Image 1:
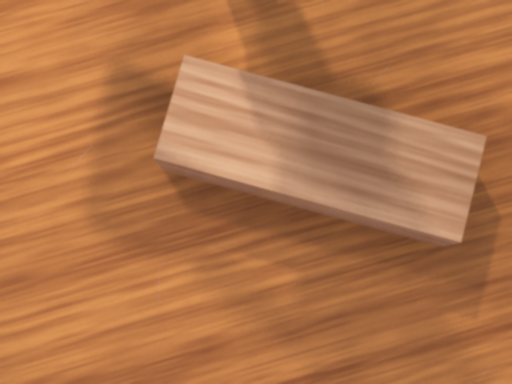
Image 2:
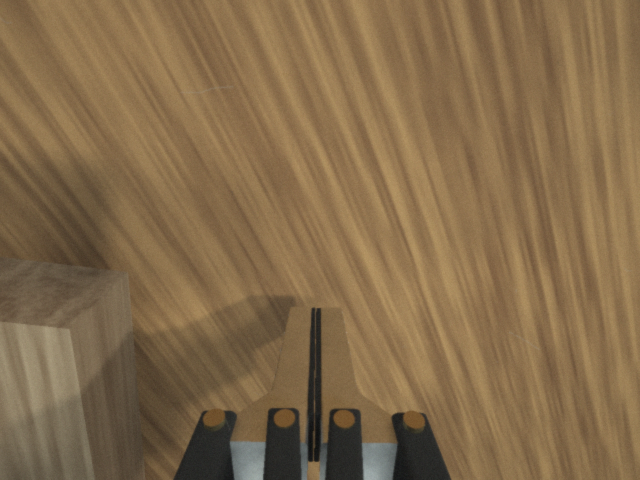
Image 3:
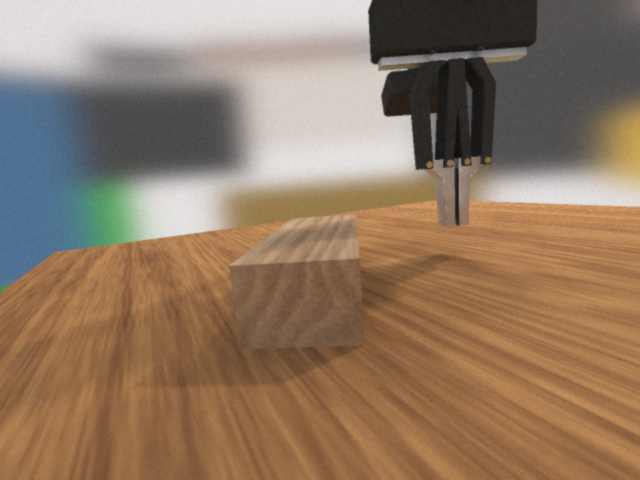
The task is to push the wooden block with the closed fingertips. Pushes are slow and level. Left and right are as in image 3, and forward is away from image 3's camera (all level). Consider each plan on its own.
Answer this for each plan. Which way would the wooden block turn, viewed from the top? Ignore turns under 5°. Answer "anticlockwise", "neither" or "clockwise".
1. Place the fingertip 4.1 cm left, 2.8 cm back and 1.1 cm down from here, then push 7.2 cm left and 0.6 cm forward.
anticlockwise
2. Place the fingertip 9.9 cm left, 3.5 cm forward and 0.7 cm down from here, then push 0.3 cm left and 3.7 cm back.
neither
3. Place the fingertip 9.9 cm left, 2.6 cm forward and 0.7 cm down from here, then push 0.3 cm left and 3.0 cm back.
neither
